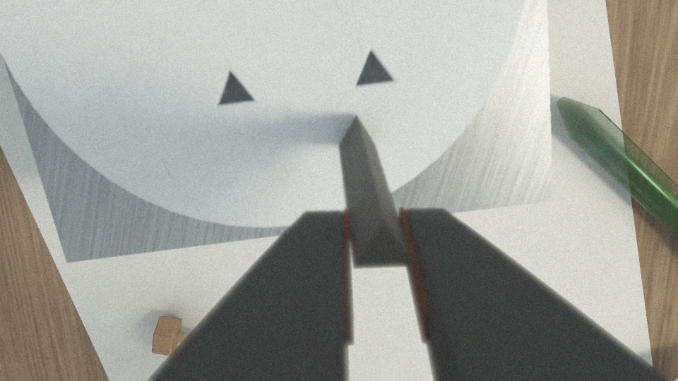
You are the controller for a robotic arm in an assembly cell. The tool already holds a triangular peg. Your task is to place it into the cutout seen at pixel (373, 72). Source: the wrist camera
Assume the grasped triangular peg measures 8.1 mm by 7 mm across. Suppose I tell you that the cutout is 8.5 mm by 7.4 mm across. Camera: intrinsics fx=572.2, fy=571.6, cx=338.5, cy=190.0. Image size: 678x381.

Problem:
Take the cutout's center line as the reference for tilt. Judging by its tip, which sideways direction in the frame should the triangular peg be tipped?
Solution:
Right

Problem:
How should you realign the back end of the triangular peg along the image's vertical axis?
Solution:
Tilt it up

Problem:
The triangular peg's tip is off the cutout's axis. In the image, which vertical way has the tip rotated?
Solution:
Up

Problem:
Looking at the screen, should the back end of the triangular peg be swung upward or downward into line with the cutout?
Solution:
upward

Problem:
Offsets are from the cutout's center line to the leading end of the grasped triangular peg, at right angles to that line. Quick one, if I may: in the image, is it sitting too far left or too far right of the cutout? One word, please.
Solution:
left

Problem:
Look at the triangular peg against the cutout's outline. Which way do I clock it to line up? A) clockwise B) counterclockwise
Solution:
B

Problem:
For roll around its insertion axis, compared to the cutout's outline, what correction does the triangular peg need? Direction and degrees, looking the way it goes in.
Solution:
Counterclockwise 7°

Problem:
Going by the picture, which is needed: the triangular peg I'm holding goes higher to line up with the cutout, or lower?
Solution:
higher

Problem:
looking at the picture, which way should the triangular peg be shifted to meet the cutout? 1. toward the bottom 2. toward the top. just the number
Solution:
2

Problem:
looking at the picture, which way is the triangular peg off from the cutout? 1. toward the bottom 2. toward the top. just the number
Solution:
1
